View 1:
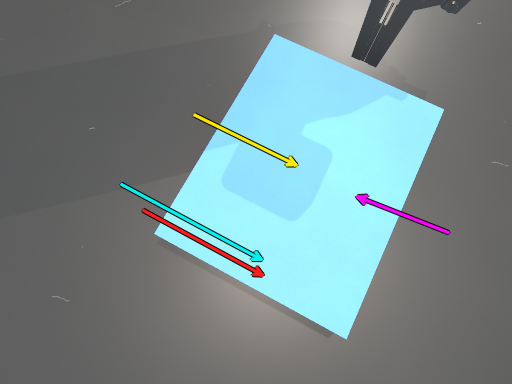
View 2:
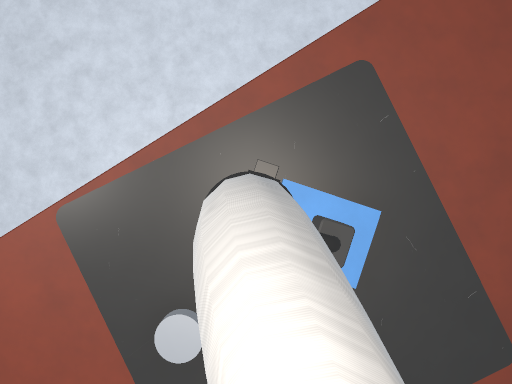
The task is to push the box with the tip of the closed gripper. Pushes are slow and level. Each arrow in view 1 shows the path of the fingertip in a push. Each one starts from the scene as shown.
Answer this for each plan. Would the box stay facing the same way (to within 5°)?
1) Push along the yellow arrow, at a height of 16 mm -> Yes
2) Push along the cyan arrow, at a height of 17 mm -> No
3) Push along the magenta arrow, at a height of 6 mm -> Yes
